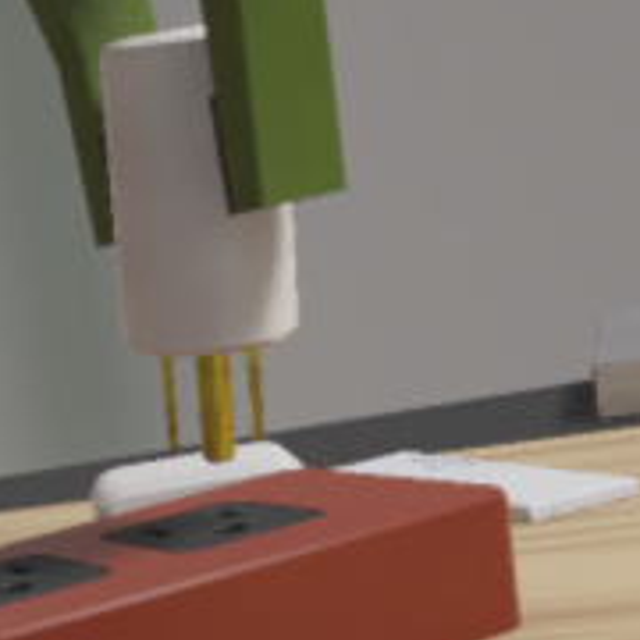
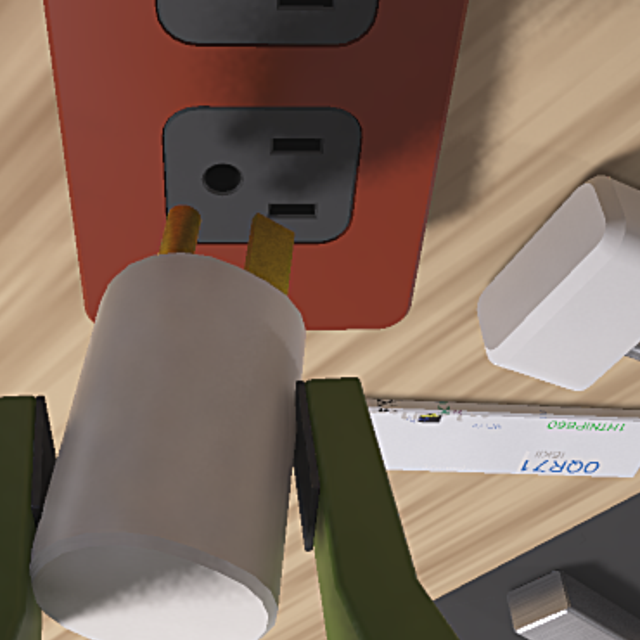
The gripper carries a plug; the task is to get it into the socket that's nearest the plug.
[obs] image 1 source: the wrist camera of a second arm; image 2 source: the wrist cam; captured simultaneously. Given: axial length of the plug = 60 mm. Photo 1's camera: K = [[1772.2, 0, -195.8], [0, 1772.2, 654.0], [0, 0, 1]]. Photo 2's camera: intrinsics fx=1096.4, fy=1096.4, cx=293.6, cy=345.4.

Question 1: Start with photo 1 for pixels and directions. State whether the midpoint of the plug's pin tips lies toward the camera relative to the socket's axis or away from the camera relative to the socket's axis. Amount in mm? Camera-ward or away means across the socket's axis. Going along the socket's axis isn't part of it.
toward, 5.7 mm
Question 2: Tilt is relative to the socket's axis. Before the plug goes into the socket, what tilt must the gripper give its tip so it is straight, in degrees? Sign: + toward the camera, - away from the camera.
+7°
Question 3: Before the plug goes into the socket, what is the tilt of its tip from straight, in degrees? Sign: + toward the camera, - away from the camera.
-7°
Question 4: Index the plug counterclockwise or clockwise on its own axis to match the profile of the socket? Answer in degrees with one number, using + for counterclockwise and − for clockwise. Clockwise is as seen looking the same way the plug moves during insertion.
30
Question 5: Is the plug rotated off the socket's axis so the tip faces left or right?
left
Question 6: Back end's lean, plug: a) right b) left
a
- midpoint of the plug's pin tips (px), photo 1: (217, 449)
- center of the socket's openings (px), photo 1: (208, 525)
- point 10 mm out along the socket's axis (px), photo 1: (199, 462)
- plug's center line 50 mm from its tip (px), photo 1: (193, 106)
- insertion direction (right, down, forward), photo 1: [0.20, 0.95, 0.23]
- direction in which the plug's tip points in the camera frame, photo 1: [0.15, 0.92, 0.36]
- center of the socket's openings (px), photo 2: (261, 179)
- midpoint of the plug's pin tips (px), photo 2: (220, 233)
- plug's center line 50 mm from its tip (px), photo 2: (165, 530)
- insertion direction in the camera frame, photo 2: [-0.06, -0.75, 0.66]
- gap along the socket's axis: 12.5 mm
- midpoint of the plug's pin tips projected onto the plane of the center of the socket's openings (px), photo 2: (219, 177)
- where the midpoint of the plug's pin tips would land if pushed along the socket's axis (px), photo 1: (229, 529)
